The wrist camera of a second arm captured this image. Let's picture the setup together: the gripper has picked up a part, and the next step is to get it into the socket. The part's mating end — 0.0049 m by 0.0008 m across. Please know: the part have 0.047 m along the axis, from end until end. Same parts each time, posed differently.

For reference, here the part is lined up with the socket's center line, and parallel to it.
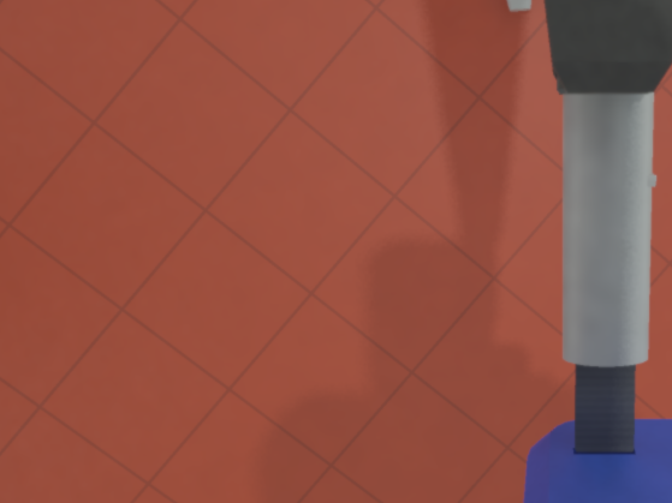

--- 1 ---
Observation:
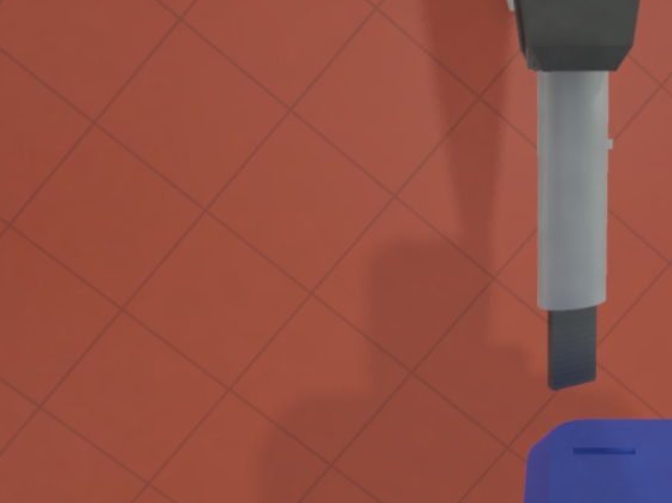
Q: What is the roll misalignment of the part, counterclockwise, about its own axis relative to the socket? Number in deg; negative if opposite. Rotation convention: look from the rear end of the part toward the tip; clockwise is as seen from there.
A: 31
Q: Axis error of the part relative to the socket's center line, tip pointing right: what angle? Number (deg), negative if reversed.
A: 0
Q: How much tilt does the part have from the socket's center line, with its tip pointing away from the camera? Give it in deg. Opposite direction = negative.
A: 0
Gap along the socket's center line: 0.23 cm

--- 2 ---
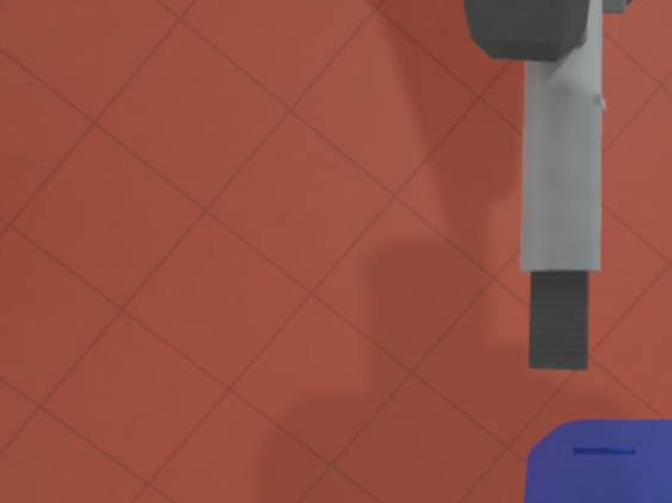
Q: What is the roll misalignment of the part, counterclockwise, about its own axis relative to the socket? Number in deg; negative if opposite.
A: -17
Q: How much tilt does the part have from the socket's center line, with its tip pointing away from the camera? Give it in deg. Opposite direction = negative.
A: -20
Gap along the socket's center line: 0.71 cm

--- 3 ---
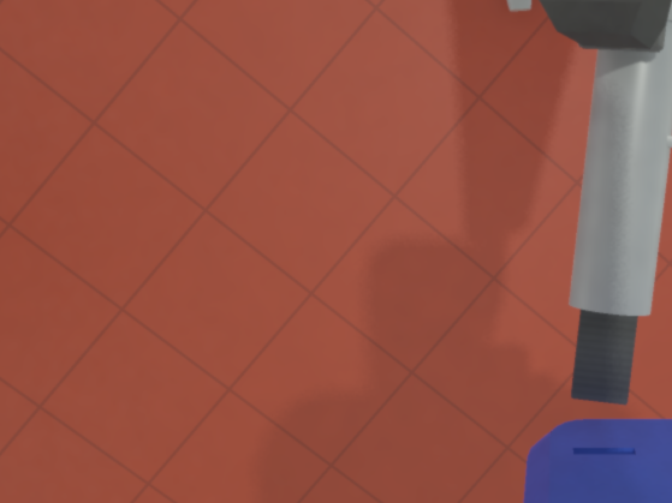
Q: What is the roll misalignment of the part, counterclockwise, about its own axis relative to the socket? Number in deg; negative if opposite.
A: -2
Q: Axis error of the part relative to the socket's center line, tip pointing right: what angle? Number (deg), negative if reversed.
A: -6
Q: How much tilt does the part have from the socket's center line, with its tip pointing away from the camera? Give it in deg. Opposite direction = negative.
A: -5
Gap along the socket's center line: 0.34 cm

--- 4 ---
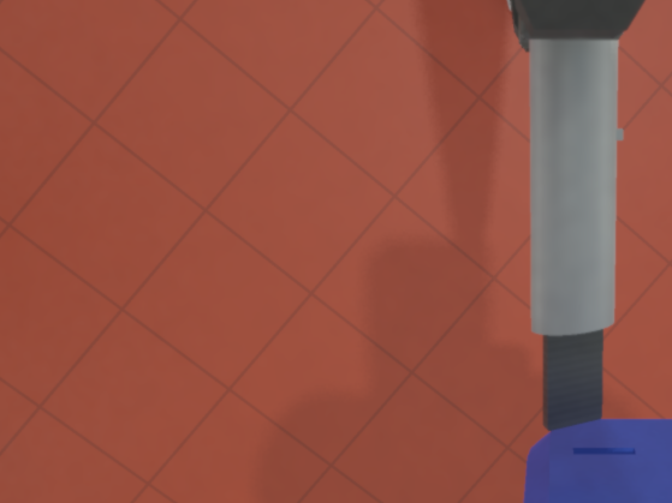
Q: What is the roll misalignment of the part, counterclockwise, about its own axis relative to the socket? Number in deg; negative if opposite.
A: 27
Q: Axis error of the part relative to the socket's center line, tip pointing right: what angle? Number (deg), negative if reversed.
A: 0
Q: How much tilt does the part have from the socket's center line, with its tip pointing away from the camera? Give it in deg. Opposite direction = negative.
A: 0
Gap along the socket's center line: 0.37 cm
